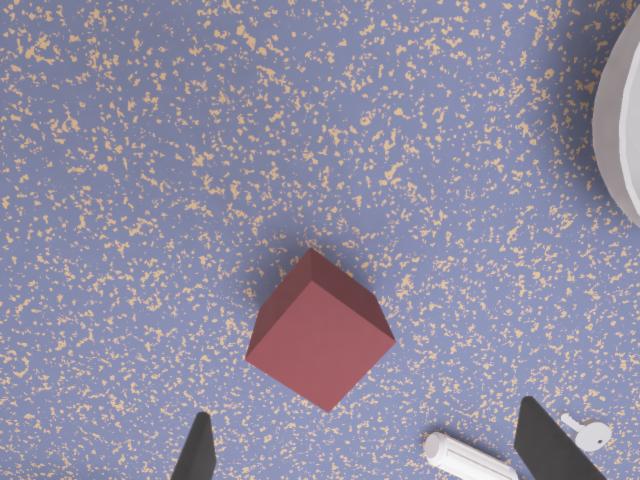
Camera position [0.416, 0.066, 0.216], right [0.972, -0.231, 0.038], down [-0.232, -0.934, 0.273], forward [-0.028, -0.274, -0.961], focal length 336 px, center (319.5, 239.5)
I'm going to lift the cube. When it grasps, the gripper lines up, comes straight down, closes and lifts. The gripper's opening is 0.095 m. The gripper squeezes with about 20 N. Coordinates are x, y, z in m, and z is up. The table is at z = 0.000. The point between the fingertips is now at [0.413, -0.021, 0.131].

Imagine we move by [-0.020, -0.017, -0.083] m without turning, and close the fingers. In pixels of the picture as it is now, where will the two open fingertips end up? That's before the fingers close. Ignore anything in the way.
[229, 344] and [396, 337]

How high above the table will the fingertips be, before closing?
0.048 m

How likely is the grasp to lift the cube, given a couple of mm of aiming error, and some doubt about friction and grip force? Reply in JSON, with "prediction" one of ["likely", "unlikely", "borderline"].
{"prediction": "likely"}
